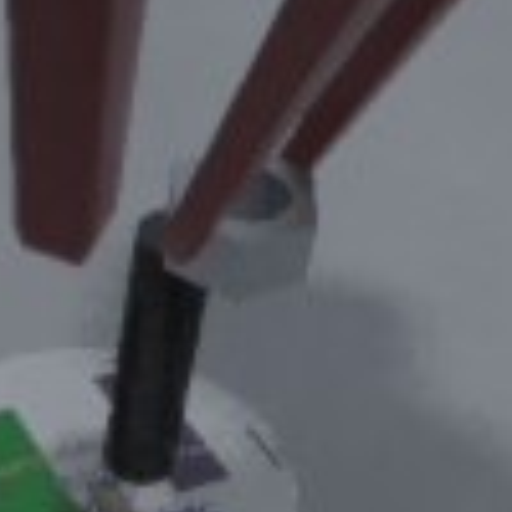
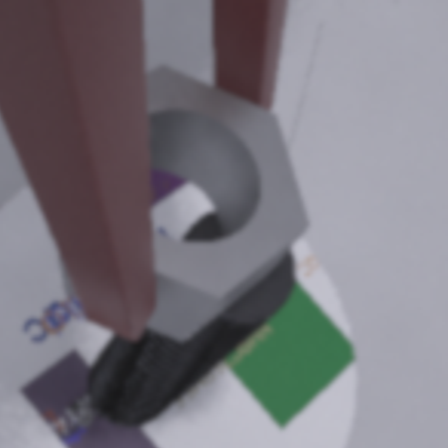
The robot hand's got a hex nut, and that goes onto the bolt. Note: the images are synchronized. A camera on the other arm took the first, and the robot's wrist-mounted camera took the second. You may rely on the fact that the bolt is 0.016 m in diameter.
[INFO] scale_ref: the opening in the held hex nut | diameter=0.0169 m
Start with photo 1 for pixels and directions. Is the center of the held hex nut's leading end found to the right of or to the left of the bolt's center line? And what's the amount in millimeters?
10.9 mm right
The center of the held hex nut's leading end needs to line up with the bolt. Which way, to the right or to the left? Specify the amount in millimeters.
10.9 mm left
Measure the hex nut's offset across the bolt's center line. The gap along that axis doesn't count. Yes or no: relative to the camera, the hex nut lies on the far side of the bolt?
No
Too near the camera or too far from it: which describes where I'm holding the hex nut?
Too near the camera.
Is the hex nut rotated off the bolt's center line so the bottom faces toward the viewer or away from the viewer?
Away
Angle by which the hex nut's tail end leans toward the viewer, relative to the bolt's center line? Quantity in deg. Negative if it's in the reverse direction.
+2
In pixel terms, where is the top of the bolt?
(177, 231)
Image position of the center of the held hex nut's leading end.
(233, 249)
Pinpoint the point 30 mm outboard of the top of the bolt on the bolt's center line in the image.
(200, 96)
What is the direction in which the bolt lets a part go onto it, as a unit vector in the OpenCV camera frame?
[-0.07, 0.77, 0.64]
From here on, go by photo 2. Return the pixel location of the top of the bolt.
(241, 261)
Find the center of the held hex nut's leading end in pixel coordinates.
(156, 228)
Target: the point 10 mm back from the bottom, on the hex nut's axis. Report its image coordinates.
(180, 189)
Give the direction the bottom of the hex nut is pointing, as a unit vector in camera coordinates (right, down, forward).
[-0.30, 0.49, 0.82]
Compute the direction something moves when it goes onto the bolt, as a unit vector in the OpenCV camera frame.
[-0.30, 0.45, 0.84]
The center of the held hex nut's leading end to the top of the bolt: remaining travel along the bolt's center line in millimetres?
0.7 mm
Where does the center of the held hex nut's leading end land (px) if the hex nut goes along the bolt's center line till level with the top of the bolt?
(154, 231)
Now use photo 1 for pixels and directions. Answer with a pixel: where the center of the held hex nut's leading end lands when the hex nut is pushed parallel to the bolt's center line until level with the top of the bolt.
(232, 253)
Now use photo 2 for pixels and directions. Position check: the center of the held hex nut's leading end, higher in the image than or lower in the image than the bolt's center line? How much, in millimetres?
2.7 mm higher
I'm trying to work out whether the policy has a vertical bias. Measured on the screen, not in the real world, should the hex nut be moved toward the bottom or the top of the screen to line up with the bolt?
Bottom
